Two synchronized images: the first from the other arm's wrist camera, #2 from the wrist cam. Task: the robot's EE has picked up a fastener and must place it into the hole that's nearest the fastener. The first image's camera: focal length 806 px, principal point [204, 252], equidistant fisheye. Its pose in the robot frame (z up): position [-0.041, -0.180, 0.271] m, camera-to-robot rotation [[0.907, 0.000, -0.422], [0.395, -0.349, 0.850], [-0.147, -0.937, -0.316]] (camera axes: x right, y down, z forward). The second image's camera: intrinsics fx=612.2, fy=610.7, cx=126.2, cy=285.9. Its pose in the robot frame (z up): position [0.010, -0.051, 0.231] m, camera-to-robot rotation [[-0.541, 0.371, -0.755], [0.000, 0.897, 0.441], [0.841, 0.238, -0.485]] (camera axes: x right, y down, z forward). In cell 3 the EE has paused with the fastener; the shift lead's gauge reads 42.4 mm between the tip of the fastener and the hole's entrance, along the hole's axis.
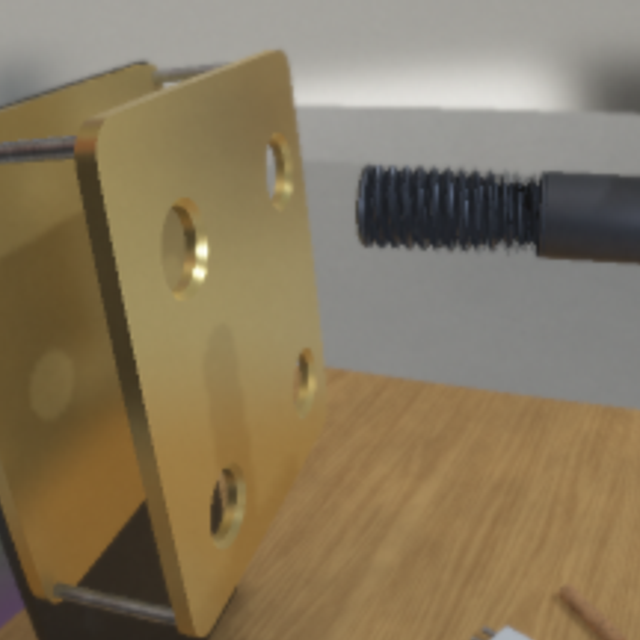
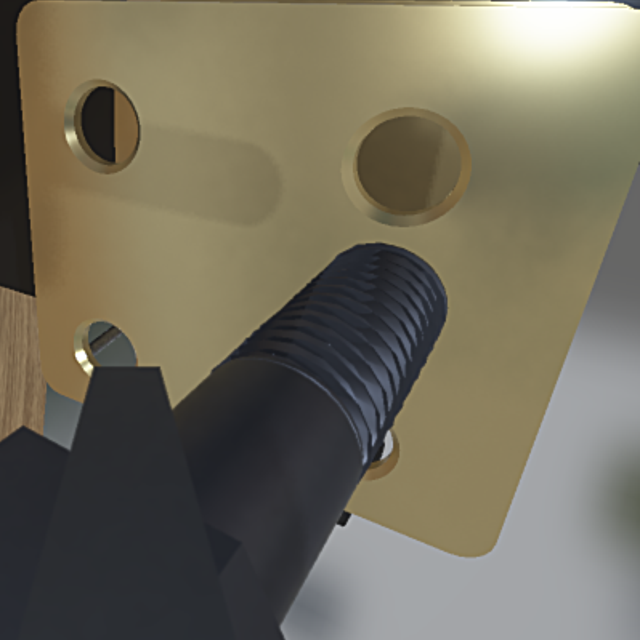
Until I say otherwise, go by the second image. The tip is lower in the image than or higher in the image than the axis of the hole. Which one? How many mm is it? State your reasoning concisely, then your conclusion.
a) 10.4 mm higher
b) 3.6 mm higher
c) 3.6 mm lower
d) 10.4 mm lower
Tip at [382, 299], hole at [402, 169]
Gap along the axis ≈ 42.4 mm
Pushed straight in, it lands at [427, 222]
Its miss has a component of 48.5 px toward the bottom of the picture
Scale that way ≈ 4.66 px/mm
Offset = 48.5 / 4.66 = 10.4 mm
So: d
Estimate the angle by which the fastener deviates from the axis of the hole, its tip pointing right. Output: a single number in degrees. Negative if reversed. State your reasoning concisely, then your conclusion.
Tip at [382, 299]
50 mm back along its center line: [236, 483]
If it were straight, that would be at [266, 497]
The difference has a component of 33.3 px left
At about 10.3 px/mm, that's 33.3 / 10.3 = 3.2 mm
Its back end leans asin(3.2 / 50) = 4° that way, so its tip points right
So: +4
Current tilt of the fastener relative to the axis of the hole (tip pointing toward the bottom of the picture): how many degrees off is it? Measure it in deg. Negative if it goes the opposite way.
0
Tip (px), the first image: [364, 205]
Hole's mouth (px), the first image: [185, 249]
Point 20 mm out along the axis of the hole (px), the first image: [263, 248]
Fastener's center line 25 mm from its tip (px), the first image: [472, 210]
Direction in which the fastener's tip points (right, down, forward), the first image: [-0.91, -0.06, 0.40]
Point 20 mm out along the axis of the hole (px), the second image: [381, 193]
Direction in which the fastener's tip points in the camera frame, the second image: [0.59, -0.35, 0.72]
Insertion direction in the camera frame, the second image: [0.54, -0.37, 0.76]
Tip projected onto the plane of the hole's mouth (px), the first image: [198, 209]
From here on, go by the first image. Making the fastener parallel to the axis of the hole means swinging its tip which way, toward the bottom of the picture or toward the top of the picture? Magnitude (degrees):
Down, 4°
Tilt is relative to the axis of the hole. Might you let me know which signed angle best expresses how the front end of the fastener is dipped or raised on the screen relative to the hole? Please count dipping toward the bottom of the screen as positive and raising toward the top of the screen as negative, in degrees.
-4°
